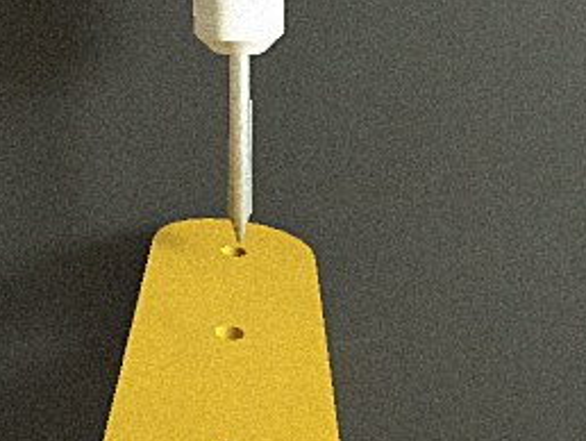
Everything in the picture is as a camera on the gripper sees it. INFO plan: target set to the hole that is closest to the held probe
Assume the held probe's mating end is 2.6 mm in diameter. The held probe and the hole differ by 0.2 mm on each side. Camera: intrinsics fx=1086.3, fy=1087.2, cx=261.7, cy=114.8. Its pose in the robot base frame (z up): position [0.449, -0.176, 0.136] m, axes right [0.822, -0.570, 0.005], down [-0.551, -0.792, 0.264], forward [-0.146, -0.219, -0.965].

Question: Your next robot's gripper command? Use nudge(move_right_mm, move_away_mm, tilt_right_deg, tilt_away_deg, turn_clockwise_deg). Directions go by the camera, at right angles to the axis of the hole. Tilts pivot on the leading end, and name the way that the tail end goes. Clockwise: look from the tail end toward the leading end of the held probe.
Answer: nudge(-0.5, 4.1, 8, 0, 0)
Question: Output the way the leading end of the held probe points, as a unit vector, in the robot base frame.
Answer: [-0.57, -0.82, 0.00]
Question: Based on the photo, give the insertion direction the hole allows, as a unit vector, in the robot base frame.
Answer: [-0.67, -0.74, 0.00]
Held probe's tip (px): [239, 243]
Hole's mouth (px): [234, 251]
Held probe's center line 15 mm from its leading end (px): [239, 121]
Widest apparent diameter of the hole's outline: 25 px
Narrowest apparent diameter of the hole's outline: 10 px
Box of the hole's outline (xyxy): [221, 246, 246, 256]
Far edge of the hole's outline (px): [234, 246]
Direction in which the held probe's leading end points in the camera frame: [0.00, 0.96, 0.27]
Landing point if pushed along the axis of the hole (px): [236, 265]
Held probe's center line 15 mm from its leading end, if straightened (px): [256, 122]
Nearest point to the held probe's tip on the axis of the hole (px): [237, 230]
